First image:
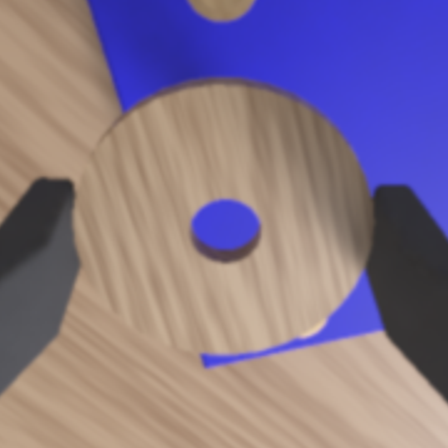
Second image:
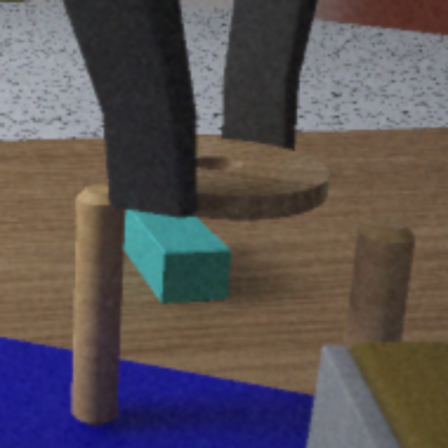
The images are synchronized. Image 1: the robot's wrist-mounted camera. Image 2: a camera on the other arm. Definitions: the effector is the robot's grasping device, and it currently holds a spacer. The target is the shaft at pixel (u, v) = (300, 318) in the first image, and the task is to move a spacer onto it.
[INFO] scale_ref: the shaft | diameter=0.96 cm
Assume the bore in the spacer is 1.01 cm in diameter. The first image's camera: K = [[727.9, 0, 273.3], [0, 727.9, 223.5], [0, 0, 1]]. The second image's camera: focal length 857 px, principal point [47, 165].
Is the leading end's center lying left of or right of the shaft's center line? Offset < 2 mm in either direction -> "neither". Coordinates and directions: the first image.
Left
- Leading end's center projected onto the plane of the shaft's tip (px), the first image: [225, 214]
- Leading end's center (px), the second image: [214, 185]
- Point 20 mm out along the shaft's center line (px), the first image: [314, 401]
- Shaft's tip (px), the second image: [101, 189]
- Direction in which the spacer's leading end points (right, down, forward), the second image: [-0.01, 0.96, 0.27]
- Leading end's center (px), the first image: [225, 218]
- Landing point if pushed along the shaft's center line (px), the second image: [214, 191]
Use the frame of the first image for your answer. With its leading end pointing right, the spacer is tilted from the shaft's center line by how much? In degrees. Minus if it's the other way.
0.0
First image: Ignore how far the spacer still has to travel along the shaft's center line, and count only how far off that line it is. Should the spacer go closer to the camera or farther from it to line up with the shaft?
Farther
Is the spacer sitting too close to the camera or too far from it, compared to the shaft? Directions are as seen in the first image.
Too close
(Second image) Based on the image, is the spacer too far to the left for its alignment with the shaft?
No
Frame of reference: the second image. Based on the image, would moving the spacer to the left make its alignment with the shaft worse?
No
